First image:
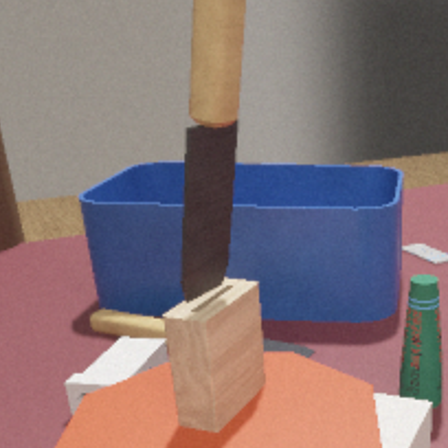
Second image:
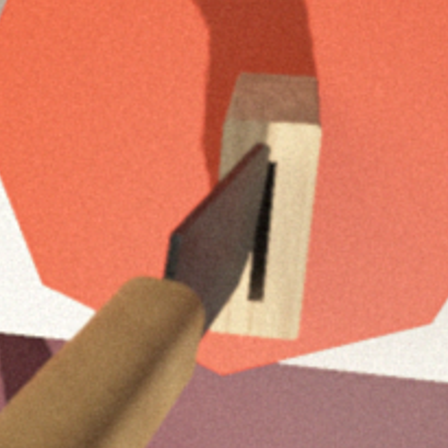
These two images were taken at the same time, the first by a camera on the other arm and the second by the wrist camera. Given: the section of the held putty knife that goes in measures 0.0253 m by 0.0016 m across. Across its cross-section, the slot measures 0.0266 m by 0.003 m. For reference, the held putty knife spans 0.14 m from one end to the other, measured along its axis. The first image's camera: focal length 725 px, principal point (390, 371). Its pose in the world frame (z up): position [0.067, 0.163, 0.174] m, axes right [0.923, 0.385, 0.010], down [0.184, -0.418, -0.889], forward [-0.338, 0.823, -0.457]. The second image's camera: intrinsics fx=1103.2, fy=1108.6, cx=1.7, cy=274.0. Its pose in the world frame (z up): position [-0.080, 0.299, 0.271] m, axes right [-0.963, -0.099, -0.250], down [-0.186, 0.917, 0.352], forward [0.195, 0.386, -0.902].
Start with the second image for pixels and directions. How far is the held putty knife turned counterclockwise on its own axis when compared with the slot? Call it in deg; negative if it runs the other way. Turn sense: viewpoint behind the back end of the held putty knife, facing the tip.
-5
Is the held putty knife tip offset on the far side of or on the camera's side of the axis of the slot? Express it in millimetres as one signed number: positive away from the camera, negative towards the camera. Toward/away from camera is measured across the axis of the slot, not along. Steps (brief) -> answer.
The second image: tip at (258, 202), slot at (261, 233)
The first image: tip at (204, 293), slot at (213, 298)
Let g be the gap along the axis, d the offset away from the second image's camera, and s the offset to the right in the second image
s ≈ -1.2 mm
In the second image it looks -5.1 mm out along the axis: 0.32 g + 0.95 d + 0.01 s = -5.1
In the first image it looks 1.8 mm out along the axis: 0.93 g + 0.3 d + 0.2 s = 1.8
Solving: g = 4.4 mm, d = -6.8 mm
Answer: -6.8
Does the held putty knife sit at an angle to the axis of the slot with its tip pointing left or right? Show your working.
Tip at (258, 202)
50 mm back along its center line: (177, 304)
If it were straight, that would be at (242, 314)
The difference has a component of 66.2 px left
At about 7.62 px/mm, that's 66.2 / 7.62 = 8.7 mm
Its back end leans asin(8.7 / 50) = 10° that way, so its tip points right
Answer: Right
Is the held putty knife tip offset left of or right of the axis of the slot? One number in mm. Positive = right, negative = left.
-1.2
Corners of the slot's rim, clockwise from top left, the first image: (189, 311), (227, 285), (234, 286), (197, 312)
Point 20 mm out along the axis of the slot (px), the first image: (207, 243)
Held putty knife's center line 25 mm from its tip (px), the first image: (208, 224)
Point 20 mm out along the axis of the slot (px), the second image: (257, 272)
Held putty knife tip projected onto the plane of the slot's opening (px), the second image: (259, 195)
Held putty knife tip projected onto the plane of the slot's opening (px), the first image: (205, 305)
